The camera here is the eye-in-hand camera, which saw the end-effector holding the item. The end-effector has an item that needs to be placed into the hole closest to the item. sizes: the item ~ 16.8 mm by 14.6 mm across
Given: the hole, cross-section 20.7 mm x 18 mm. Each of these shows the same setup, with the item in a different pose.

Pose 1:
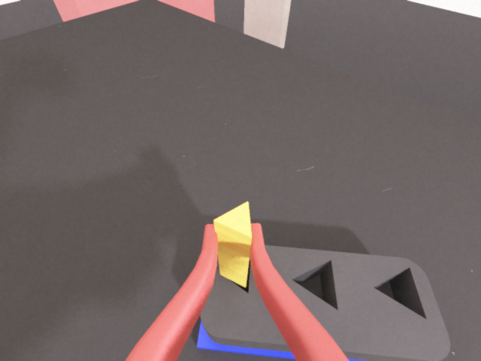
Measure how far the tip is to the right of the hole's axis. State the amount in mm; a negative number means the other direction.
-1.9
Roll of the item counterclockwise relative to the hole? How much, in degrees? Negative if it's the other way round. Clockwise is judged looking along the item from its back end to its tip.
8.8
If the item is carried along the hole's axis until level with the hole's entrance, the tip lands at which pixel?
x=236, y=274

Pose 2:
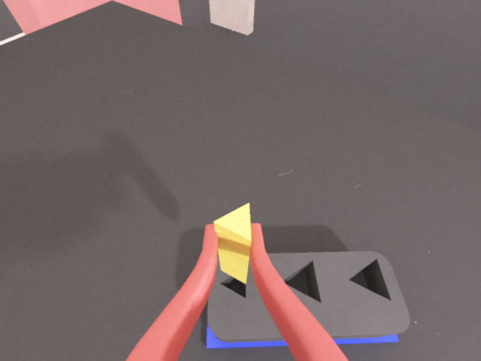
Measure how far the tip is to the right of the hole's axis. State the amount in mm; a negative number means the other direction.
0.0
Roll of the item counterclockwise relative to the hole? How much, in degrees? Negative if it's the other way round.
0.0
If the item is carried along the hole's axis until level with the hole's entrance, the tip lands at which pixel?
x=236, y=282

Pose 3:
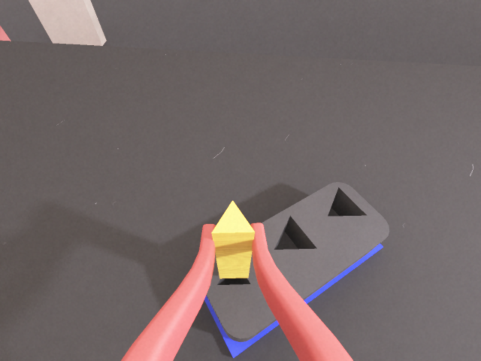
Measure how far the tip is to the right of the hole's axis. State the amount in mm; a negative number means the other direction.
0.1
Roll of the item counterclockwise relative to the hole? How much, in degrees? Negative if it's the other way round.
0.0
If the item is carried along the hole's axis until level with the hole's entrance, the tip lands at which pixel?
x=233, y=273

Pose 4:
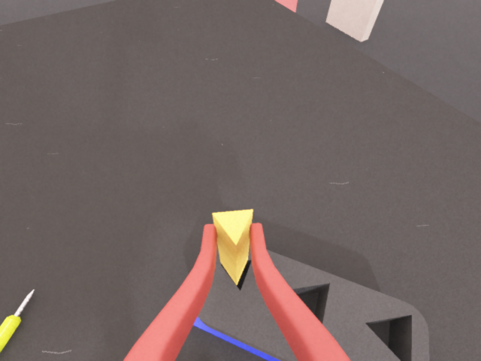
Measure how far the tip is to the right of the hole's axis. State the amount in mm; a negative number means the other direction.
-1.6
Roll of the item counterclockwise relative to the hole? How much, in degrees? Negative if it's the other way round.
-2.3
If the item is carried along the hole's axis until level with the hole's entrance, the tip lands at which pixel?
x=235, y=273

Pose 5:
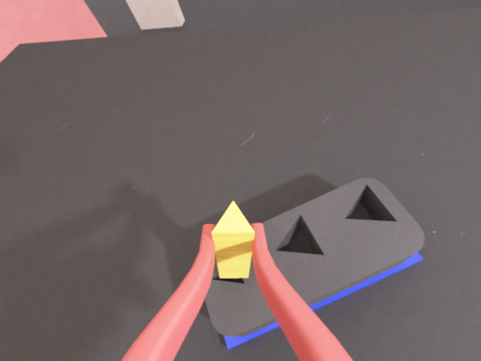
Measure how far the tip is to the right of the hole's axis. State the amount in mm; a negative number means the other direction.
3.9
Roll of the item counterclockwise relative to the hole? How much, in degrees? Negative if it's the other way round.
10.0
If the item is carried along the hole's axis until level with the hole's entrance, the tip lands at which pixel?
x=235, y=271

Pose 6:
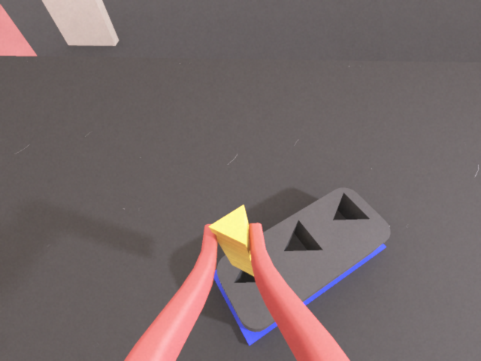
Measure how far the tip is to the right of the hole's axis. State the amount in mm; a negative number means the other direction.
-0.3
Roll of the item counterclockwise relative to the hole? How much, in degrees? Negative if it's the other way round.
-29.3
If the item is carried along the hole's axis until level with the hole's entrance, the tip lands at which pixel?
x=248, y=276

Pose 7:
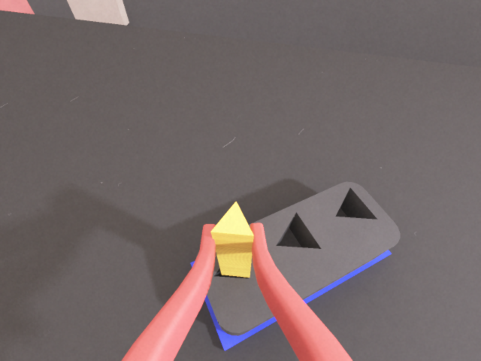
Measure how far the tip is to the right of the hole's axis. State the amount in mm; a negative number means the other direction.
2.7
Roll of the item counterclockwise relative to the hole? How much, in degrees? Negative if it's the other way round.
-2.1
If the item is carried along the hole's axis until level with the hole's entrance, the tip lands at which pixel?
x=236, y=268

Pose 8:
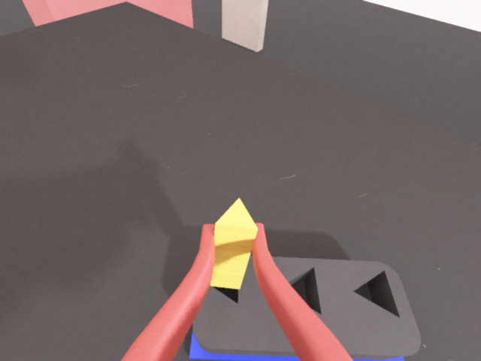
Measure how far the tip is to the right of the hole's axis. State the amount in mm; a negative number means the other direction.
-2.0
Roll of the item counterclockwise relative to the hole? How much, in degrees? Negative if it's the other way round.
27.1
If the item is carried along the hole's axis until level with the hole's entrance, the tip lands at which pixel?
x=225, y=286
